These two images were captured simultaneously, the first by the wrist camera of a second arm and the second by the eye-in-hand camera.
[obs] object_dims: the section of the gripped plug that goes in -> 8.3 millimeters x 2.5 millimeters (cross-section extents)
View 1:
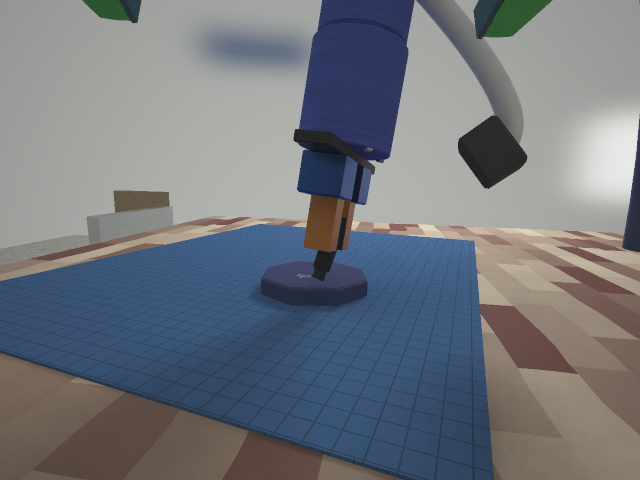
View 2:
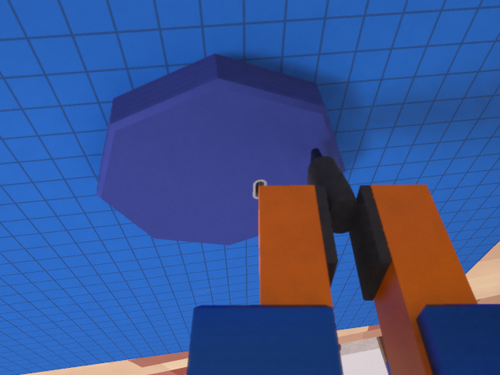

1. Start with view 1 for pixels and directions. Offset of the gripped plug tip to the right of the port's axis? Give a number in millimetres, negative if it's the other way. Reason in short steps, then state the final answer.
Tip at (317, 278), port at (303, 275)
Gap along the axis ≈ 4.1 mm
Pushed straight in, it lands at (317, 284)
Its miss has a component of 14.1 px to the right
Scale that way ≈ 1.49 px/mm
Offset = 14.1 / 1.49 = 9.5 mm
Final answer: 9.5
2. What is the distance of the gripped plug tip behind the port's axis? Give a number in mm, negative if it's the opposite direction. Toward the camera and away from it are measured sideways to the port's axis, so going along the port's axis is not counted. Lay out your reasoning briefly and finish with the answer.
View 1: tip at (317, 278), port at (303, 275)
View 2: tip at (314, 160), port at (259, 189)
Let g be the gap along the axis, d the offset away from view 1's camera, and s the offset to the right in view 1
s ≈ 9.4 mm
In view 1 it looks -1.6 mm out along the axis: 0.96 g + 0.27 d - 0.01 s = -1.6
In view 2 it looks 17.0 mm across the axis (right is positive): -0.96 d - 0.26 s = 17.0
Solving: g = 4.1 mm, d = -20.3 mm
Final answer: -20.3
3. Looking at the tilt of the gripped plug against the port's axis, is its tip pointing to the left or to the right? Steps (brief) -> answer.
Tip at (317, 278)
10 mm back along its center line: (322, 264)
If it were straight, that would be at (317, 263)
The difference has a component of 4.6 px to the right
At about 1.57 px/mm, that's 4.6 / 1.57 = 2.9 mm
Its back end leans asin(2.9 / 10) = 17° that way, so its tip points to the left
Final answer: left
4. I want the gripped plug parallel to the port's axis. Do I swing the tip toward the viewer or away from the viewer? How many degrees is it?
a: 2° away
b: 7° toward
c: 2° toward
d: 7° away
b
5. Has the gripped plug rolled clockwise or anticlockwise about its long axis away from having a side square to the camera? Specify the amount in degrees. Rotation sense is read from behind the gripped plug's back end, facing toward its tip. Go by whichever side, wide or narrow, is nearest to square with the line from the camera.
Hard to tell from this view: probably between 36° clockwise and 1° anticlockwise. I'd look again from closer, or from another side.
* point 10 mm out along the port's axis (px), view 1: (303, 262)
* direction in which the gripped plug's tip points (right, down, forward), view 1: [-0.31, 0.90, 0.30]
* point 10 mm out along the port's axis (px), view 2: (264, 215)
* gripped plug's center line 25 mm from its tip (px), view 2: (342, 214)
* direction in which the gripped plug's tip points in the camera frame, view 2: [-0.12, -0.55, 0.82]
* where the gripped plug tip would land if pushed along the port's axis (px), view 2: (311, 150)
